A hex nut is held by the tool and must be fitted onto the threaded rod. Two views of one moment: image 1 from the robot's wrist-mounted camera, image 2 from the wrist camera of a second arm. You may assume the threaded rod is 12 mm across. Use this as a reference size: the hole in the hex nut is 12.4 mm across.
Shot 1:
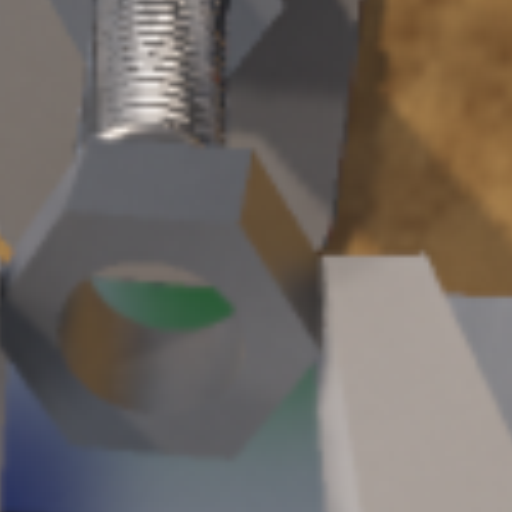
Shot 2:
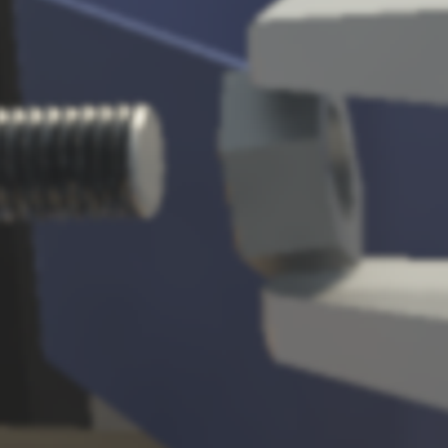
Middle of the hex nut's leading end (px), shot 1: (170, 259)
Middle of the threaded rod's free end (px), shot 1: (148, 191)
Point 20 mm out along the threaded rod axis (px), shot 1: (135, 354)
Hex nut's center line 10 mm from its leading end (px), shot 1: (151, 339)
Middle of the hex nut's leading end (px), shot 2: (243, 176)
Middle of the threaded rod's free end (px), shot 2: (150, 161)
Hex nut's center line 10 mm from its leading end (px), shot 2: (338, 163)
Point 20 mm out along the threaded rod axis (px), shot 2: (340, 156)
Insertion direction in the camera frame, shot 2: [-0.96, 0.06, 0.26]
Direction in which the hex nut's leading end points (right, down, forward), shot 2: [-0.96, 0.17, 0.23]
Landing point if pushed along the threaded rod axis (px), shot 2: (153, 178)
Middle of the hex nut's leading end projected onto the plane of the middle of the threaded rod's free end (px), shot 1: (174, 185)
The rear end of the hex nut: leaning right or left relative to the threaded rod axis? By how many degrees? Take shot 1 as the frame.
Left, 5.8°
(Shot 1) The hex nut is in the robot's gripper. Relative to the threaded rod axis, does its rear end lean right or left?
Left
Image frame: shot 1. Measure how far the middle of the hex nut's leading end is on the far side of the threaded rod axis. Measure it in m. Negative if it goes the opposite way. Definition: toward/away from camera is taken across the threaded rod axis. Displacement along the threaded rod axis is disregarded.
-0.0007
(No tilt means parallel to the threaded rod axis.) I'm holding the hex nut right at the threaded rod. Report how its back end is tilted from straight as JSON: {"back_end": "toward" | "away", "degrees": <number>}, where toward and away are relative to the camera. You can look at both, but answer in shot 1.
{"back_end": "toward", "degrees": 2.4}
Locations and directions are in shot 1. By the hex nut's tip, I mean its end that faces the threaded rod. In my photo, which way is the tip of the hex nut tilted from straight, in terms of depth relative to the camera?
Away from the camera
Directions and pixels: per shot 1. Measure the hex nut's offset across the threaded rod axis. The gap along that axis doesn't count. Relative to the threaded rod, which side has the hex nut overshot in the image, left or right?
Right
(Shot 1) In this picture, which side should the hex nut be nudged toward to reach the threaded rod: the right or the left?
It should be nudged toward the left.
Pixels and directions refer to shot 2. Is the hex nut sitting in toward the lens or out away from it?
out
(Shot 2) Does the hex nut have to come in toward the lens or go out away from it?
in
